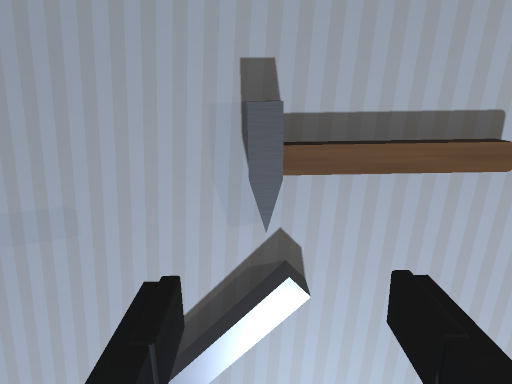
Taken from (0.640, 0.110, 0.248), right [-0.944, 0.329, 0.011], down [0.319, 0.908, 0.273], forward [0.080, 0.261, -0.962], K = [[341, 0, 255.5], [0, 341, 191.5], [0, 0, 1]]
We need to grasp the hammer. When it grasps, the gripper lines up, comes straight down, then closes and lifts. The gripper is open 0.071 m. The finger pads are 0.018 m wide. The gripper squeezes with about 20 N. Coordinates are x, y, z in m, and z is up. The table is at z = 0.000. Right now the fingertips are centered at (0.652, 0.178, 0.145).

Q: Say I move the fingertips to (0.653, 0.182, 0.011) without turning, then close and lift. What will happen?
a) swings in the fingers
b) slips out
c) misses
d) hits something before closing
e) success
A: e

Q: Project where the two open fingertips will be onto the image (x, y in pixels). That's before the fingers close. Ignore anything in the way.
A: (218, 199) and (316, 196)

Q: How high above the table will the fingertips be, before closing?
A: 0.011 m

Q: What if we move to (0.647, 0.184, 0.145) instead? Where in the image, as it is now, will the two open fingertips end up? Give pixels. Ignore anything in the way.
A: (202, 313) and (405, 307)

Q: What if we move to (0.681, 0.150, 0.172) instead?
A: (11, 307) and (293, 300)

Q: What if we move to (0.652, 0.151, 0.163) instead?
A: (130, 259) and (391, 253)

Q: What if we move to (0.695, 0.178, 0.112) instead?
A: (106, 288) and (265, 284)
